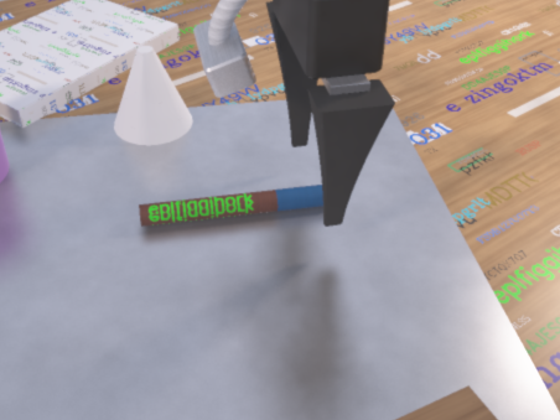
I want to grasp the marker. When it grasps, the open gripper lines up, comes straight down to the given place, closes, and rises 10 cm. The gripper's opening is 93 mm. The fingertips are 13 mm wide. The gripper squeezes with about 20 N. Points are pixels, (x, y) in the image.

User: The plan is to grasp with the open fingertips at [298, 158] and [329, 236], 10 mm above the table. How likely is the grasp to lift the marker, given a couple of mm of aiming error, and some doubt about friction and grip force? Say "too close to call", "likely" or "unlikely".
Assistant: too close to call
